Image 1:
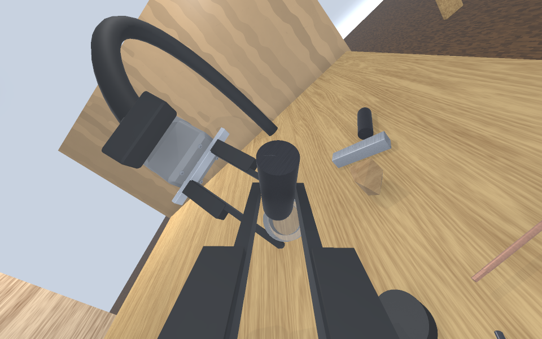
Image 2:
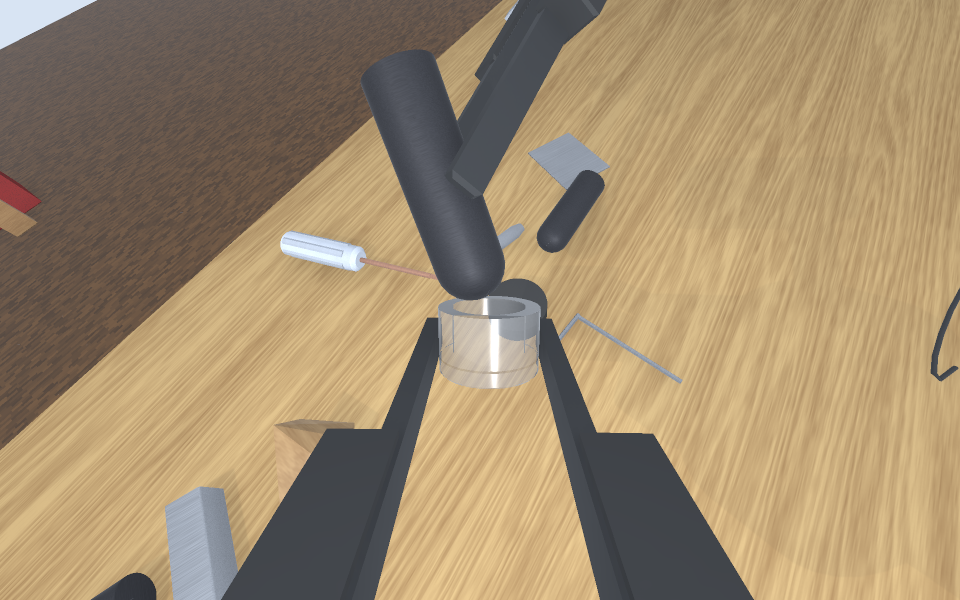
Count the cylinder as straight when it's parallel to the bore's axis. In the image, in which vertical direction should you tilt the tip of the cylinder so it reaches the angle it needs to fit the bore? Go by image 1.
Up
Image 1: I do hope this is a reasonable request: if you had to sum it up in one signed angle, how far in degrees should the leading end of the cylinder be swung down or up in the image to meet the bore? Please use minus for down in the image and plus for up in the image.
+17°
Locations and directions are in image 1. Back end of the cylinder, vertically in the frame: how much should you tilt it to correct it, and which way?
17°, down
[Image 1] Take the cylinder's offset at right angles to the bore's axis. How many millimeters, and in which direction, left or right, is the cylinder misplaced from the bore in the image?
5 mm, left
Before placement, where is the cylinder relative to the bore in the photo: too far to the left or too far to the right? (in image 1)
It's too far to the left.
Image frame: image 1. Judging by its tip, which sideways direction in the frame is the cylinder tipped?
Left
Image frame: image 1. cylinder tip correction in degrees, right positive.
10
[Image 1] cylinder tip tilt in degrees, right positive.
-10
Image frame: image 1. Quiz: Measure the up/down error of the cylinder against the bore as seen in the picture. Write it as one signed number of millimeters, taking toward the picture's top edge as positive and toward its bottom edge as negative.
+6 mm
